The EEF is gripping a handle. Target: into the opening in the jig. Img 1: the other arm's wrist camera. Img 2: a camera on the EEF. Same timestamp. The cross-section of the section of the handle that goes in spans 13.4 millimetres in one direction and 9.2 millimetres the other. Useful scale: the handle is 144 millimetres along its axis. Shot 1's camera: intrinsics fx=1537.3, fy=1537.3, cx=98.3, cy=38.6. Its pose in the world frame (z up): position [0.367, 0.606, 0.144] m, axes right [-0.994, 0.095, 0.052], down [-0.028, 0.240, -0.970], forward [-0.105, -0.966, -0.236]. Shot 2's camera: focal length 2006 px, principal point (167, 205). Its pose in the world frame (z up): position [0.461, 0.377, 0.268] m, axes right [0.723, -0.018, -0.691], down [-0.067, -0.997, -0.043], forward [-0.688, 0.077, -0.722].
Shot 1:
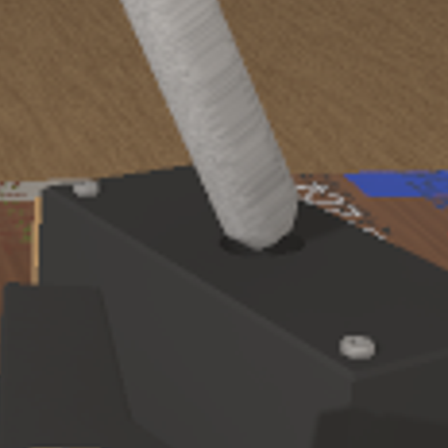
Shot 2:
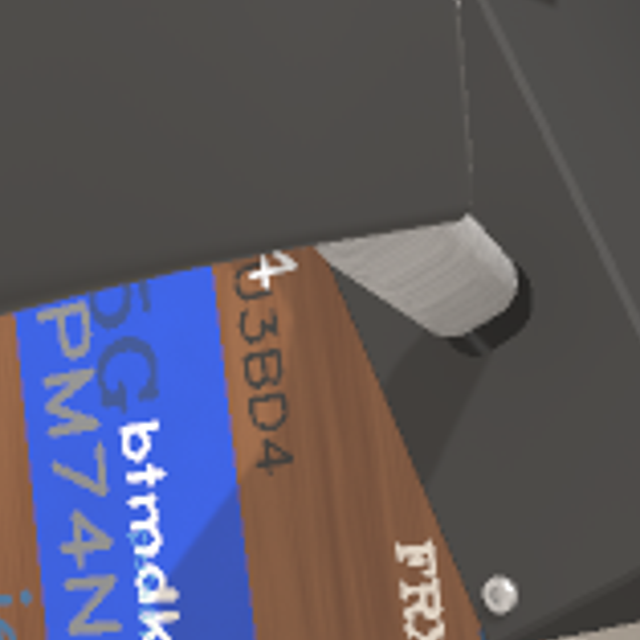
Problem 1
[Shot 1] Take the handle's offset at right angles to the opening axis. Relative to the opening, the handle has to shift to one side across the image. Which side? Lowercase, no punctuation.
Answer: left
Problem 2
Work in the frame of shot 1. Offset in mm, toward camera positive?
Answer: 1 mm
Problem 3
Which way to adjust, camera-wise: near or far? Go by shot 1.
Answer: Far.
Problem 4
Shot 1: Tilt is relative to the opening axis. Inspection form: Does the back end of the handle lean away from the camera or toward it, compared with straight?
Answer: The back end leans 12.8° toward the camera.
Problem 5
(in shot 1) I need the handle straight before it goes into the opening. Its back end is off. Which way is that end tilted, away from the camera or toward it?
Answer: Toward the camera.
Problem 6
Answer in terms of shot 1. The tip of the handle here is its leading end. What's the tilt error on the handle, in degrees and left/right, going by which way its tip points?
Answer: 24.4° right
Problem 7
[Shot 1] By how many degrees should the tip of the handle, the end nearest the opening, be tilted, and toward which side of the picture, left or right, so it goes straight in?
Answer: 24.4° to the left
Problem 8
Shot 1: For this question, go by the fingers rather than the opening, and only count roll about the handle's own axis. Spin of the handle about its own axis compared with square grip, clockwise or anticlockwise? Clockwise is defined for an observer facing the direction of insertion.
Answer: Anticlockwise
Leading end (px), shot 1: (270, 233)
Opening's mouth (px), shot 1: (262, 243)
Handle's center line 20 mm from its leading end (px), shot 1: (224, 126)
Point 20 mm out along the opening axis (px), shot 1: (272, 121)
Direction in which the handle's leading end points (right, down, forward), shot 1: [0.39, 0.85, 0.36]
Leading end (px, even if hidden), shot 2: (469, 294)
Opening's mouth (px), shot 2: (485, 307)
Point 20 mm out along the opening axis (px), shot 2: (388, 306)
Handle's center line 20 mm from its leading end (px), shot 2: (443, 272)
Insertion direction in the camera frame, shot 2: [0.69, 0.04, 0.72]
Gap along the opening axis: 0.002 m
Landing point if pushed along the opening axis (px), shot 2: (479, 295)
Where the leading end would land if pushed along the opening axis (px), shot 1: (269, 246)
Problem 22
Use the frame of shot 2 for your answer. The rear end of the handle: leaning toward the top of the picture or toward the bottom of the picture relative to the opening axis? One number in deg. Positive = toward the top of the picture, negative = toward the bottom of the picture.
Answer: 7.1
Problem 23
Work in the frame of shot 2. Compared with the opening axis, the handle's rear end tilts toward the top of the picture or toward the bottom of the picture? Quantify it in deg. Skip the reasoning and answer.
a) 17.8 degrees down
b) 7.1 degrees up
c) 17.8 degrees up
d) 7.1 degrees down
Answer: b
